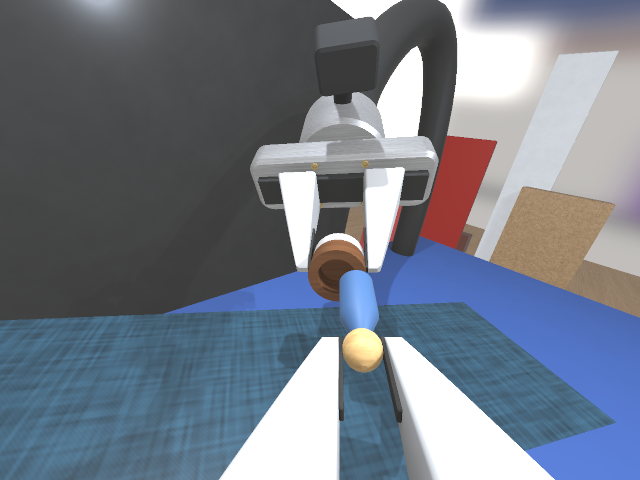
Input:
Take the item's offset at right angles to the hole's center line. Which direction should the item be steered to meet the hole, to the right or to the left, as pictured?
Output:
It should be steered to the left.
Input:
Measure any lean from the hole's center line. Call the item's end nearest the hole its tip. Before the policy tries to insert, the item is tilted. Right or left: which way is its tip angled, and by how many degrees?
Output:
Left, 3 degrees
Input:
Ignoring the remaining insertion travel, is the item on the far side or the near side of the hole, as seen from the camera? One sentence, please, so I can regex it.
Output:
It is on the far side.
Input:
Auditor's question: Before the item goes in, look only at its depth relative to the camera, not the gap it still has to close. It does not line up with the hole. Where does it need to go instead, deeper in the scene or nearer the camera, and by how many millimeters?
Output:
Nearer the camera, 2.1 mm
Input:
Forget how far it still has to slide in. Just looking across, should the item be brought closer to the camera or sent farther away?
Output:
closer
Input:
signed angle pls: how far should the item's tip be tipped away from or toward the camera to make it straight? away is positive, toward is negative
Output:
+6°
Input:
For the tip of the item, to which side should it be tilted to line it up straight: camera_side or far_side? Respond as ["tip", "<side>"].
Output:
["tip", "far_side"]
